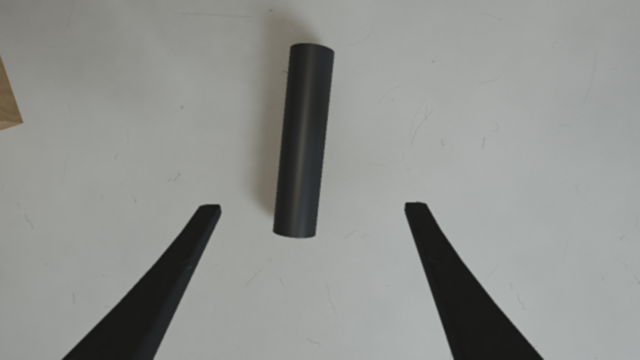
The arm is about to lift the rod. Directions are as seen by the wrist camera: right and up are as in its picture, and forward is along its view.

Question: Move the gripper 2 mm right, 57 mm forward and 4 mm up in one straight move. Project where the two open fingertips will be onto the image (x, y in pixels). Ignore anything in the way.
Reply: (258, 191) and (379, 190)

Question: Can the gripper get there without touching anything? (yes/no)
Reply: no
